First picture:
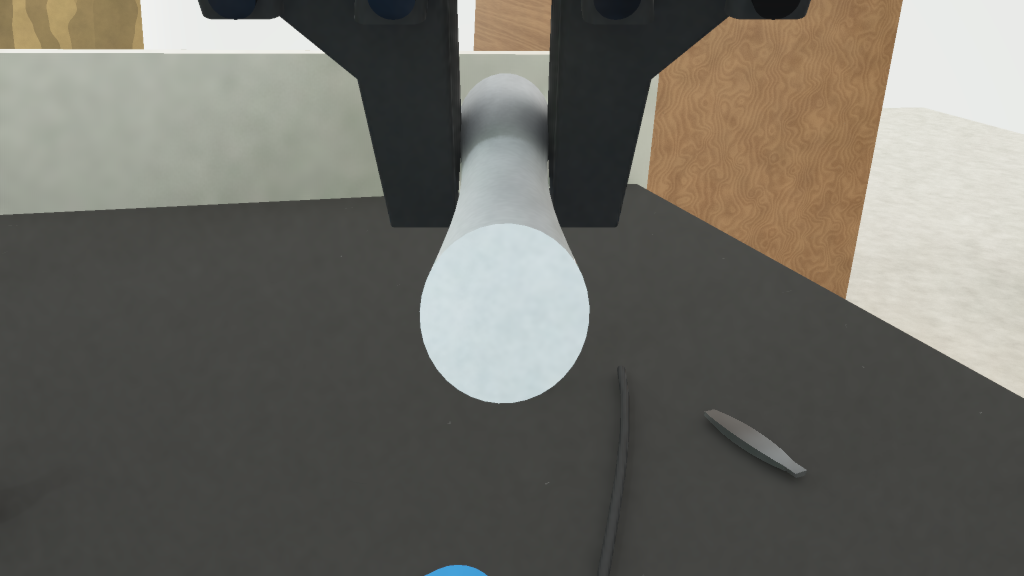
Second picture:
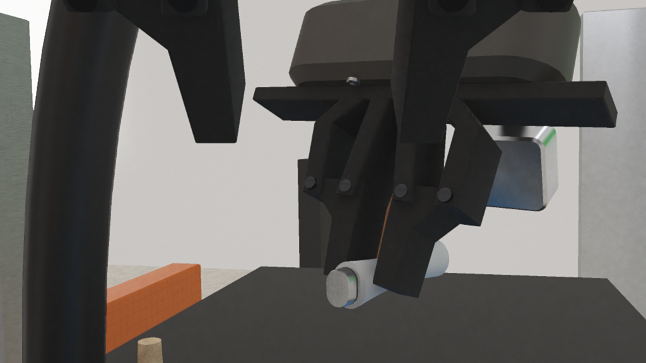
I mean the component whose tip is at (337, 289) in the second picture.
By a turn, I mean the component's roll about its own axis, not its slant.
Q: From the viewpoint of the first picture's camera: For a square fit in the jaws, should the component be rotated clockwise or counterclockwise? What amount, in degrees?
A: Counterclockwise, 4 deg
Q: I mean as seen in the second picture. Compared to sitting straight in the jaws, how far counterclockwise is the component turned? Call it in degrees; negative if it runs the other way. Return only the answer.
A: 4
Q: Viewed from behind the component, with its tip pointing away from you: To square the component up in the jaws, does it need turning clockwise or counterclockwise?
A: Counterclockwise
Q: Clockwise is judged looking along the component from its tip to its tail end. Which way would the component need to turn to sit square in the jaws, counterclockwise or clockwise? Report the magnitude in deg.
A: Clockwise, 4 deg
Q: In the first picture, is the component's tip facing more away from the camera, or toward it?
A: Away
